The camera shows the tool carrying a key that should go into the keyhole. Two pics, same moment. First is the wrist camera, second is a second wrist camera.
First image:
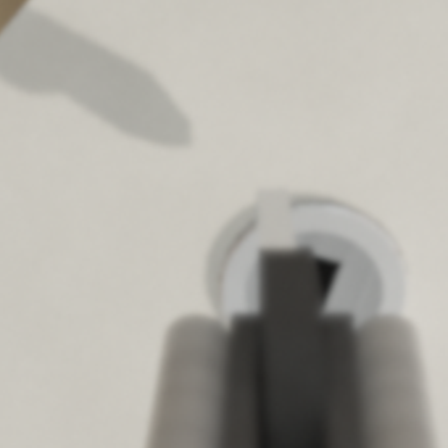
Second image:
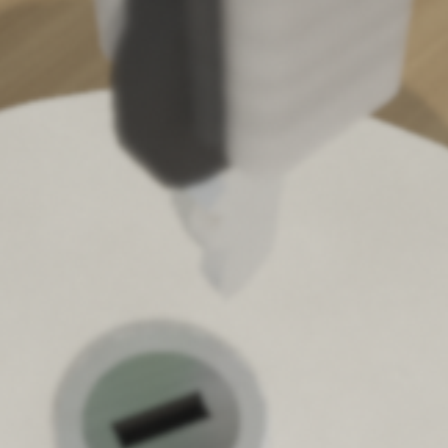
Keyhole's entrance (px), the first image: (314,294)
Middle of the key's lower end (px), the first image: (271,216)
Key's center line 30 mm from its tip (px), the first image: (288,392)
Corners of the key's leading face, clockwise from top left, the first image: (256,204), (285,203), (285,227), (257,228)
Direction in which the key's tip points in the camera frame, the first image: [-0.05, -0.51, 0.86]
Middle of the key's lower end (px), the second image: (226,283)
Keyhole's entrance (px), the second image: (160,420)
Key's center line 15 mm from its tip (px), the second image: (235,186)
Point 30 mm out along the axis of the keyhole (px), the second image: (151,223)
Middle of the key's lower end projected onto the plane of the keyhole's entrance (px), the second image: (224,317)
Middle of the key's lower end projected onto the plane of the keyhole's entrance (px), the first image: (271,191)

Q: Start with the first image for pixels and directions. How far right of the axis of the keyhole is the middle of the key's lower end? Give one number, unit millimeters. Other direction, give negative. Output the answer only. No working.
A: -4

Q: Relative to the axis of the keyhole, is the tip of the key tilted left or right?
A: Left

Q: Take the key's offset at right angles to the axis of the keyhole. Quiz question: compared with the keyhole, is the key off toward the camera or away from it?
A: Toward it

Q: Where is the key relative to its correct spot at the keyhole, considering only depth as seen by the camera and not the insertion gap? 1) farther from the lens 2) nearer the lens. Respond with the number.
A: 2

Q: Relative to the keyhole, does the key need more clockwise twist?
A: Yes.

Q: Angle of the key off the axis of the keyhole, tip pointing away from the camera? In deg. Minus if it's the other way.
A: -1

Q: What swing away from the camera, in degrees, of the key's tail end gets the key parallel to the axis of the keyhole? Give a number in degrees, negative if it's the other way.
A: -1
